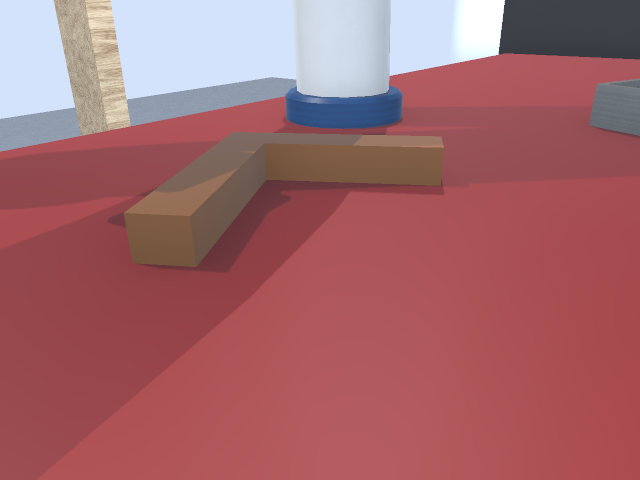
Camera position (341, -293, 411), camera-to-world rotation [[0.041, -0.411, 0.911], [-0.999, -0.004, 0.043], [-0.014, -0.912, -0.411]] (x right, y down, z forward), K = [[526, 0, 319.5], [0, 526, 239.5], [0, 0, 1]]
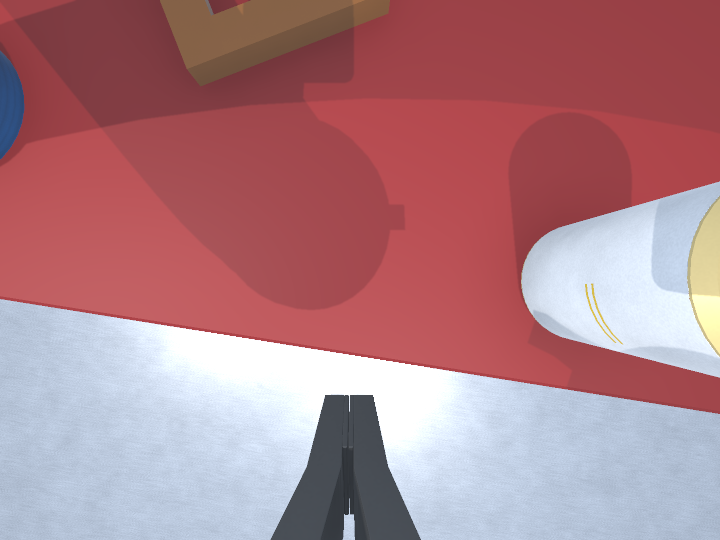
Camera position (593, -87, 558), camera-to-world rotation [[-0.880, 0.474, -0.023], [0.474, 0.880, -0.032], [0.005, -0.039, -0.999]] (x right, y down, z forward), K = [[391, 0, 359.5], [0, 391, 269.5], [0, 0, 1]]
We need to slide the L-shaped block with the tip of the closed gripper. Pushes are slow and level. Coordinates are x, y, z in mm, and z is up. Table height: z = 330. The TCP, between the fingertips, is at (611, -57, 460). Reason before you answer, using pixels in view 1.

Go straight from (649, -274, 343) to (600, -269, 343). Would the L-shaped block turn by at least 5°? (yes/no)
Center of mass: (280, 172)
Path: (310, 129) to (294, 150)
Looking along the push, its line passes 2 mm left of the center of mass.
That leaves almost no lever to turn it.
Answer: no
